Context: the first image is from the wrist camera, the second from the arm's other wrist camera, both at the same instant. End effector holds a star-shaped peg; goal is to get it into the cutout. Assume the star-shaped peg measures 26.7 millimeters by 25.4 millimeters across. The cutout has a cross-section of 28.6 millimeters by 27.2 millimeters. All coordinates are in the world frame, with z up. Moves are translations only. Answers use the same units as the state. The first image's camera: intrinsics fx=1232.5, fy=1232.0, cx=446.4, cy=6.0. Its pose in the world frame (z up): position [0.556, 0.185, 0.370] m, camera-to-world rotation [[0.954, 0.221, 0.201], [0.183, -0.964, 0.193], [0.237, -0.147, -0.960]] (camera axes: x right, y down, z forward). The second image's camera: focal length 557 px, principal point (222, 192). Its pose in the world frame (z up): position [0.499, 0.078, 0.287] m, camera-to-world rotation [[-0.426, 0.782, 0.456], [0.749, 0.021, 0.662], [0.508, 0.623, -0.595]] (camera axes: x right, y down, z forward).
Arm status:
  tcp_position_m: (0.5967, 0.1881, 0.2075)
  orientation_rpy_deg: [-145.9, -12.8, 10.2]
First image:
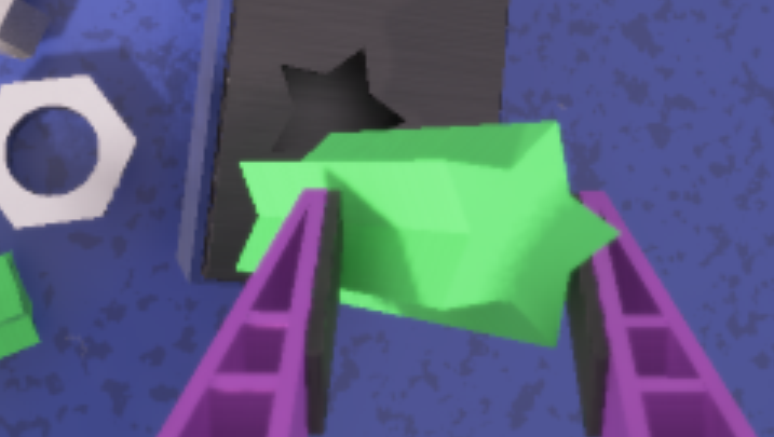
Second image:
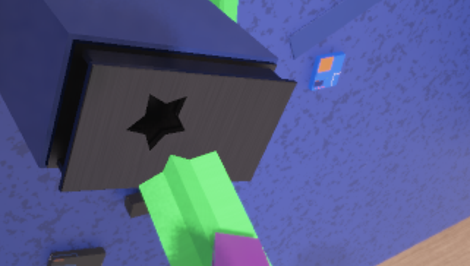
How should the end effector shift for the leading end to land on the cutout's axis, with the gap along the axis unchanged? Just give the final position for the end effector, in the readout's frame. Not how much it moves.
(0.6048, 0.2097, 0.2075)
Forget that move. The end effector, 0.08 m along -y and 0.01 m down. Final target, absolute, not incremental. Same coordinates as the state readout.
(0.5967, 0.1081, 0.1975)
